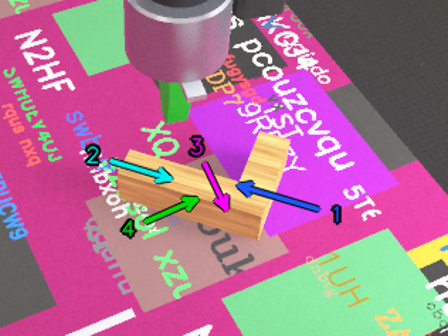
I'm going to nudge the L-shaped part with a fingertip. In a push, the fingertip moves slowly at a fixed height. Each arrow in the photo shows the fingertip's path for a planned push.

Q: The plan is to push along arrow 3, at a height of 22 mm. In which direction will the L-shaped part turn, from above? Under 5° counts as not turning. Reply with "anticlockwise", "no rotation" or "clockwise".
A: anticlockwise
